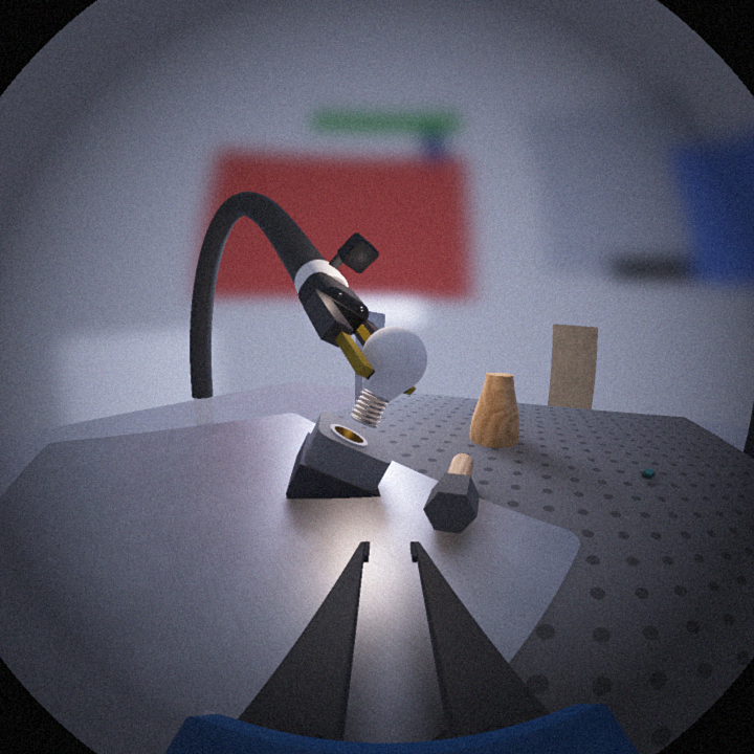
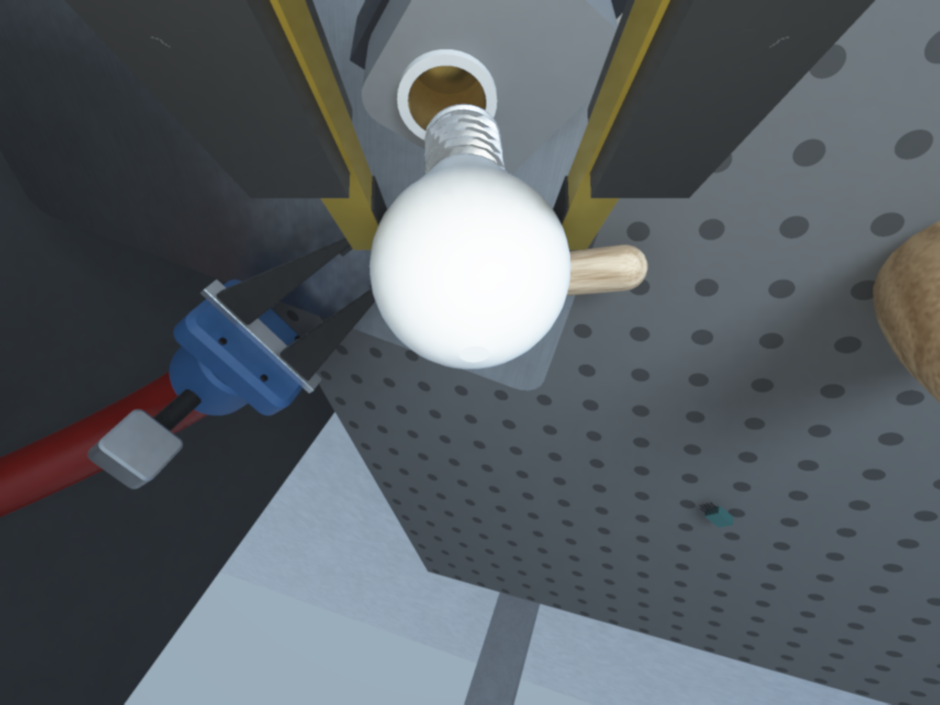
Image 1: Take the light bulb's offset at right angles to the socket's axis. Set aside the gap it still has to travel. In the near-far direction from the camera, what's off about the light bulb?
It's too far from the camera.
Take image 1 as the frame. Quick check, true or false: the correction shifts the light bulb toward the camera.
True
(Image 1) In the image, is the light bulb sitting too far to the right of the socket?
Yes
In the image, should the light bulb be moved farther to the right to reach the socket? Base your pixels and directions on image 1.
No
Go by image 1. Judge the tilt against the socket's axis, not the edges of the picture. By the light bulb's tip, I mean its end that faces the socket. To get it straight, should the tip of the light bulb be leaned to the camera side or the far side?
Lean it 3° to the far side.
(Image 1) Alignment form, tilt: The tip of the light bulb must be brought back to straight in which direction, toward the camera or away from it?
The tip must be brought back 3° away from the camera.
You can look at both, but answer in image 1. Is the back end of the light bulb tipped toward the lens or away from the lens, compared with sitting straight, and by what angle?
Away from the lens, 3°
